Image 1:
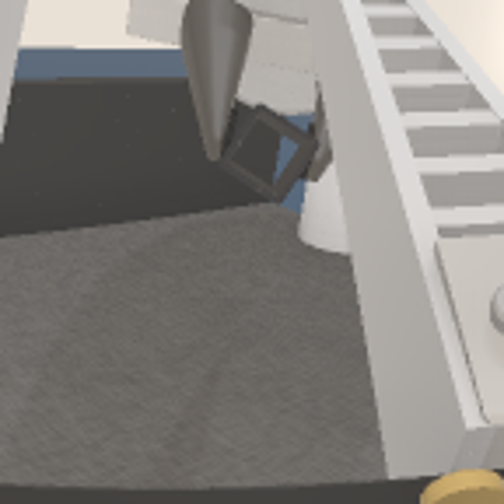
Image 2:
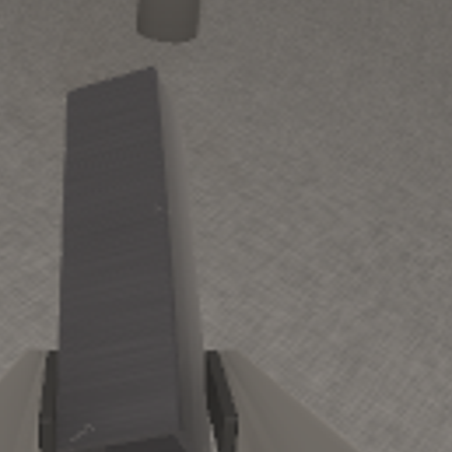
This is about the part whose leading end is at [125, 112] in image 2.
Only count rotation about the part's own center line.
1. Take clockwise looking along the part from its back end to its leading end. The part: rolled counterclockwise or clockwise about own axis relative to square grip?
Counterclockwise
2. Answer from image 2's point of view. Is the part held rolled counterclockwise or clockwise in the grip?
Counterclockwise
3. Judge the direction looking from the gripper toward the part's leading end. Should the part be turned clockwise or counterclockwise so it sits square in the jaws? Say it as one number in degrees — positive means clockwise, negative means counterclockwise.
+22
